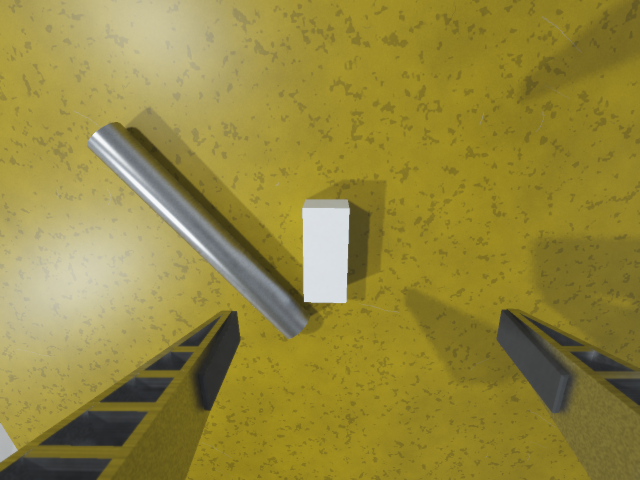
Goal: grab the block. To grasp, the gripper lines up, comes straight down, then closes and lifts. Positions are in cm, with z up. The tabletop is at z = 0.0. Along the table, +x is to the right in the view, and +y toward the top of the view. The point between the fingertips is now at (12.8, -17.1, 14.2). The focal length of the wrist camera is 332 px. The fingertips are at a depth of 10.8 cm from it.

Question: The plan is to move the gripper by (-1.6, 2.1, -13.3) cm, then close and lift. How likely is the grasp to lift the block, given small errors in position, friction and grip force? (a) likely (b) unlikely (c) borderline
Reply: b
